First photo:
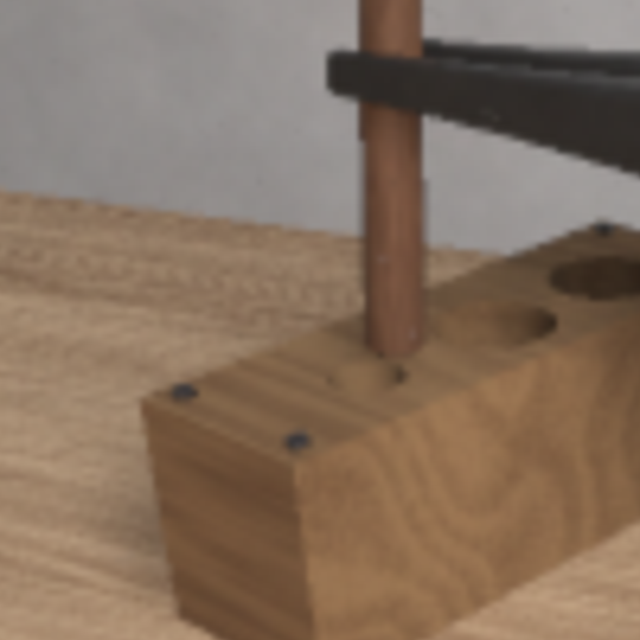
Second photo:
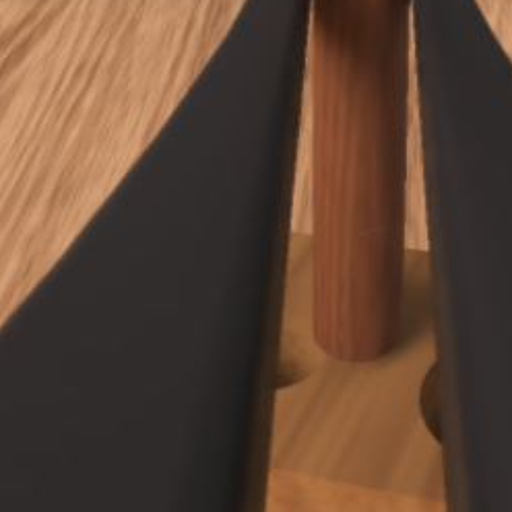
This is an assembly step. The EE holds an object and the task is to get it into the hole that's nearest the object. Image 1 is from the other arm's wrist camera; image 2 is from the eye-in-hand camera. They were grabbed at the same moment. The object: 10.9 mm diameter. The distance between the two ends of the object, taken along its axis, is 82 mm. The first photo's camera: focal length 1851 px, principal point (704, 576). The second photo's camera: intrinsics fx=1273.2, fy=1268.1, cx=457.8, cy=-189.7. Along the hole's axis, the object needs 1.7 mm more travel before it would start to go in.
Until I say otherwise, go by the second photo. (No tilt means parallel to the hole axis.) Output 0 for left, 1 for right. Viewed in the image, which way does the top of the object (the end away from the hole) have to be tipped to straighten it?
0
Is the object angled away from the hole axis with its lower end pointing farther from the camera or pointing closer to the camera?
farther
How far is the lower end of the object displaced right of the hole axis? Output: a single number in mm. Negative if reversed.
+10.6
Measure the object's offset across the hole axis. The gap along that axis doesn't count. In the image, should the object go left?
Yes
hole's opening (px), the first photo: (366, 377)
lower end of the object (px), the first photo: (394, 346)
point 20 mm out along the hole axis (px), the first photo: (355, 270)
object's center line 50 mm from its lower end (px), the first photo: (391, 69)
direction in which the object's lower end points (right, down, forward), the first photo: [-0.07, 0.88, 0.46]
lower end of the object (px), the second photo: (357, 333)
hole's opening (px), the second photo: (271, 351)
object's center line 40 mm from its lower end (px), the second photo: (361, 40)
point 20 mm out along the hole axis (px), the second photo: (259, 206)
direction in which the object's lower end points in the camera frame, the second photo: [-0.03, 0.95, 0.30]
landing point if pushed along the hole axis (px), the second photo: (358, 345)
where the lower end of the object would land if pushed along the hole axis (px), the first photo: (395, 354)
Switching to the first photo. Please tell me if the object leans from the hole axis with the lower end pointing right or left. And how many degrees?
left, 5°
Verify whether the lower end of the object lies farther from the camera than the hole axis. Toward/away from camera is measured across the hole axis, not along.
yes
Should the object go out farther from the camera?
No
